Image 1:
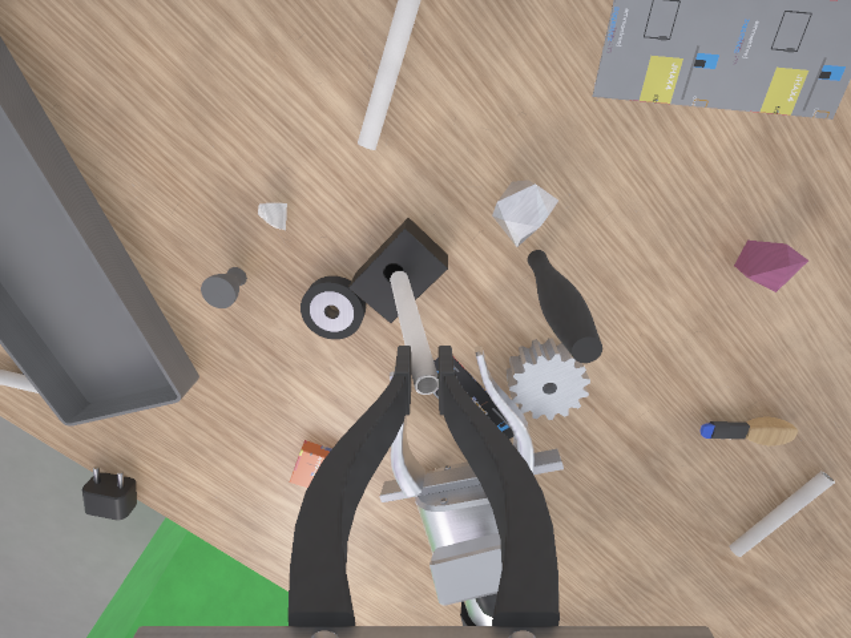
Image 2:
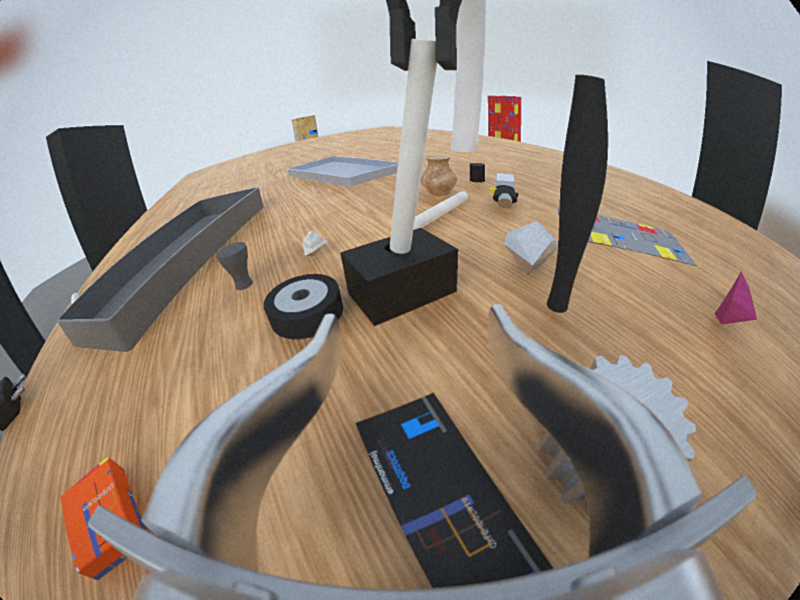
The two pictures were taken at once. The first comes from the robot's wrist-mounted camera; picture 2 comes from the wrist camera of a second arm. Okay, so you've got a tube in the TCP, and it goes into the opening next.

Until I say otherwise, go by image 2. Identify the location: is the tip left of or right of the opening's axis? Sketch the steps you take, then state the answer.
Tip at [400, 247], opening at [396, 246]
Gap along the axis ≈ 1.3 mm
Pushed straight in, it lands at [400, 249]
Its miss has a component of 3.9 px right
Scale that way ≈ 1.96 px/mm
Offset = 3.9 / 1.96 = 2.0 mm
Answer: Right

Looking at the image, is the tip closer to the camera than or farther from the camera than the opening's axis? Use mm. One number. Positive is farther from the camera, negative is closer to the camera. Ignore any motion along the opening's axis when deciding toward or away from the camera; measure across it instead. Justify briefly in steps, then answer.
Image 2: tip at [400, 247], opening at [396, 246]
Image 1: tip at [399, 279], opening at [393, 273]
Let g be the gap along the axis, d the offset away from image 2's camera, and s the offset to the right in image 2
s ≈ 2.0 mm
In image 2 it looks -0.6 mm out along the axis: 0.9 g + 0.44 d = -0.6
In image 1 it looks 2.4 mm out along the axis: 0.37 g - 0.75 d - 0.54 s = 2.4
Solving: g = 1.3 mm, d = -4.0 mm
Answer: -4.0

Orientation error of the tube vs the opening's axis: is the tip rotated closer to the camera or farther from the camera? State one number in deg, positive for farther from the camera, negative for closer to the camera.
9

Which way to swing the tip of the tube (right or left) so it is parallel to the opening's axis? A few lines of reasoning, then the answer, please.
Tip at [400, 247]
50 mm back along its center line: [412, 151]
If it were straight, that would be at [391, 147]
The difference has a component of 19.4 px right
At about 2.34 px/mm, that's 19.4 / 2.34 = 8.3 mm
Its tail end leans asin(8.3 / 50) = 10° that way, so its tip points left
Answer: Right
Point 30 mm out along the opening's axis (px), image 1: [388, 293]
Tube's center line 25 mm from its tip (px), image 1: [404, 299]
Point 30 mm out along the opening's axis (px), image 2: [391, 190]
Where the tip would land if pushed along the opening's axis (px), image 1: [399, 278]
